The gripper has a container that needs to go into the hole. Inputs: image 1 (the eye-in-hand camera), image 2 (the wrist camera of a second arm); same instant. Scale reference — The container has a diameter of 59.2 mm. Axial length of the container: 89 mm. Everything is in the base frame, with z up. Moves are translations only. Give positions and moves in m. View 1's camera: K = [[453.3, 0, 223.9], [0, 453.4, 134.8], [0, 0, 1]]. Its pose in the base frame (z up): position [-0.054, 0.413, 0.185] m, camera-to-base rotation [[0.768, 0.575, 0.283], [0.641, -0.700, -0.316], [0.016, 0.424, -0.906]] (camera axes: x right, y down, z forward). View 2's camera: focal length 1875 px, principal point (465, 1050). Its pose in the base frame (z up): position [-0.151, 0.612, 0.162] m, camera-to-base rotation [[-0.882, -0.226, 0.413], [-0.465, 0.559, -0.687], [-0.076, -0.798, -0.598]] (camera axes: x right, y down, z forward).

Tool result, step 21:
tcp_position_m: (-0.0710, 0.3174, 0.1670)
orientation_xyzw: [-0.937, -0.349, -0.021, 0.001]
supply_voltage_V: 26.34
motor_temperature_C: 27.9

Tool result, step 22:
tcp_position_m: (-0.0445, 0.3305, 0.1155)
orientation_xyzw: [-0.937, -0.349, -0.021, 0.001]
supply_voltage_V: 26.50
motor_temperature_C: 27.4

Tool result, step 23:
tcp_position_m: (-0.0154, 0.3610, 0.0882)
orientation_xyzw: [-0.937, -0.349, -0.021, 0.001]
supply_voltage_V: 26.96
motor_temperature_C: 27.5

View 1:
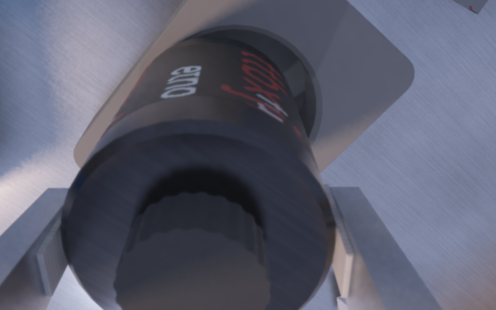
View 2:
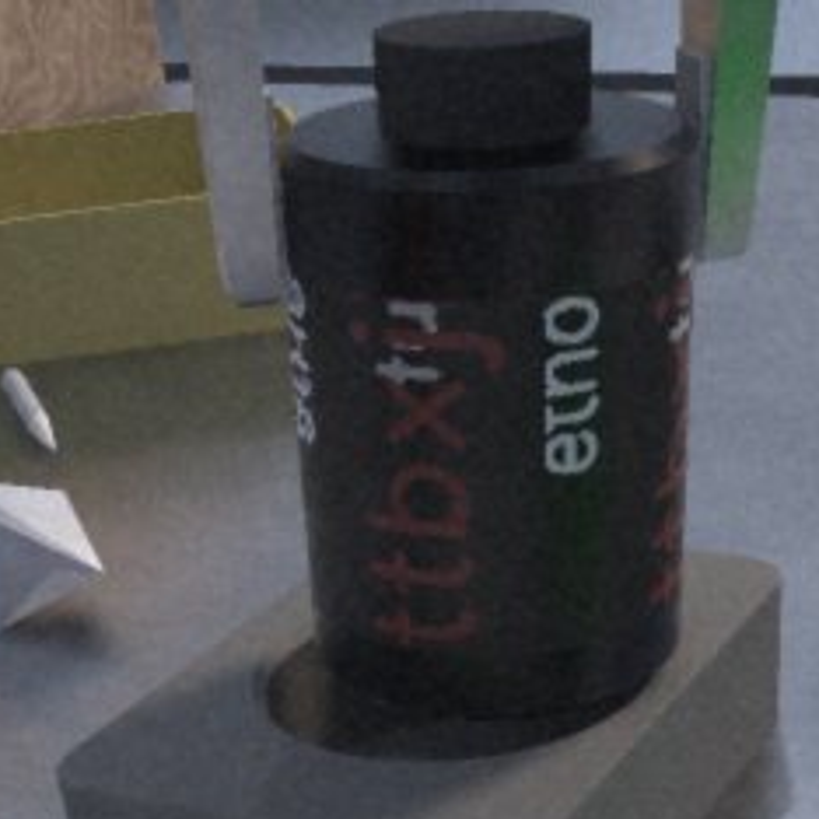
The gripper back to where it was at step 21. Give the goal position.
(-0.0710, 0.3174, 0.1670)
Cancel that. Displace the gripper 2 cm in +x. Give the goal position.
(0.0046, 0.3610, 0.0882)
